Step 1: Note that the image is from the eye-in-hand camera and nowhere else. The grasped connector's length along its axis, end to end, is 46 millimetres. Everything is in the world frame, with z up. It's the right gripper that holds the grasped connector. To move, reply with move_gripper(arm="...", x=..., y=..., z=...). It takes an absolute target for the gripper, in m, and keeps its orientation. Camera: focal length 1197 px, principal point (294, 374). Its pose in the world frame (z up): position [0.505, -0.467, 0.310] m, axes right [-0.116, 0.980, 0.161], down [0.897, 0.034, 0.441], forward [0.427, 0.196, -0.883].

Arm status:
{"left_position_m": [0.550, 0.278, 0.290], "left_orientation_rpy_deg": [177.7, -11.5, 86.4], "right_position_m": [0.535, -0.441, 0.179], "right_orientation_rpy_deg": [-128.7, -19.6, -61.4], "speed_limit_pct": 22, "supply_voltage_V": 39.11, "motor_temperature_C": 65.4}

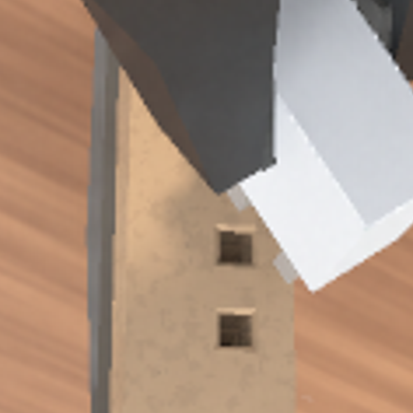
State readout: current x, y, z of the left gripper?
[0.550, 0.278, 0.290]
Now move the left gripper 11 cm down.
move_gripper(arm="left", x=0.550, y=0.278, z=0.180)
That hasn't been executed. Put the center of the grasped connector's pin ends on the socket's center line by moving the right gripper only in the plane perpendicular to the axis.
move_gripper(arm="right", x=0.540, y=-0.441, z=0.182)
